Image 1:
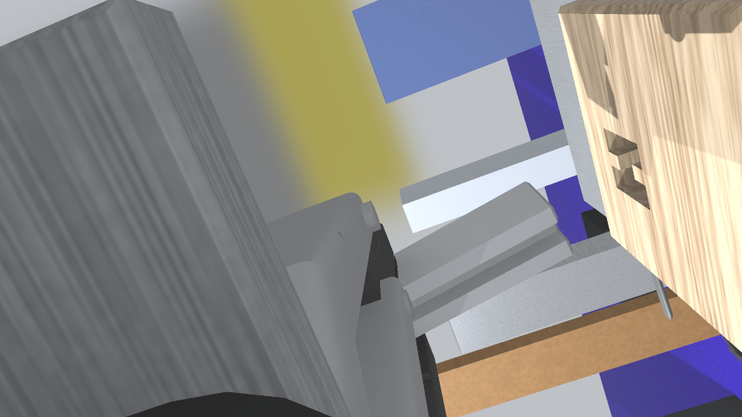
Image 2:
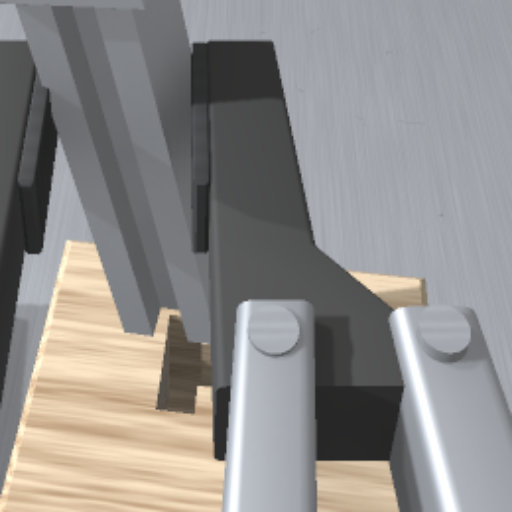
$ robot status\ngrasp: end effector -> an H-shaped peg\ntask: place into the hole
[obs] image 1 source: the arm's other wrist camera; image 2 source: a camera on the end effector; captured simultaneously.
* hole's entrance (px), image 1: [625, 167]
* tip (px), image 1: [550, 215]
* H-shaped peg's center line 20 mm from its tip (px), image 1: [470, 259]
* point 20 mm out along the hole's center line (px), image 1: [535, 199]
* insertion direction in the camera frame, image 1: [0.93, -0.34, -0.10]
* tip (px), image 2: [182, 296]
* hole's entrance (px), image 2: [211, 365]
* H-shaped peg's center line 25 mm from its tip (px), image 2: [151, 182]
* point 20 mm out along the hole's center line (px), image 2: [214, 284]
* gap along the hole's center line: 18.1 mm
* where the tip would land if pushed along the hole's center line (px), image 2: [182, 369]
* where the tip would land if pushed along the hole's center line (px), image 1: [632, 187]

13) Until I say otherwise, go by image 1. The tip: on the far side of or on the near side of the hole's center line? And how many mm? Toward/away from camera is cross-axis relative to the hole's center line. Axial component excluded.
far side, 1.0 mm

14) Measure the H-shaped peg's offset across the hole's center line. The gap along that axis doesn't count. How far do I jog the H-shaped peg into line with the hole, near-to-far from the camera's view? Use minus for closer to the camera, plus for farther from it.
-1.0 mm

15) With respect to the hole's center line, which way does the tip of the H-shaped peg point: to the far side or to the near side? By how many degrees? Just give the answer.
near side, 3°

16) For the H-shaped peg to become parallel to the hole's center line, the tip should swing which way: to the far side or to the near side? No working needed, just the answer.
far side

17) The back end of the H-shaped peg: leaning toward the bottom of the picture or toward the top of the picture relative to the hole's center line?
down

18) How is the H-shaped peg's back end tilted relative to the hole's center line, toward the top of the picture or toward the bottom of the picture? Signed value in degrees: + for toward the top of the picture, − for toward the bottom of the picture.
-9

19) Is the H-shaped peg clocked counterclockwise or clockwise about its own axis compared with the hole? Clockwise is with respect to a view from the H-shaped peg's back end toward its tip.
clockwise

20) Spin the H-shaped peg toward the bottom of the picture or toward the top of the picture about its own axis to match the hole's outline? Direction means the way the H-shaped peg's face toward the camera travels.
up

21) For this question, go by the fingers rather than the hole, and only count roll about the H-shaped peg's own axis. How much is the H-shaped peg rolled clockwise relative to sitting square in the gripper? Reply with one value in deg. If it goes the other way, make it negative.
14
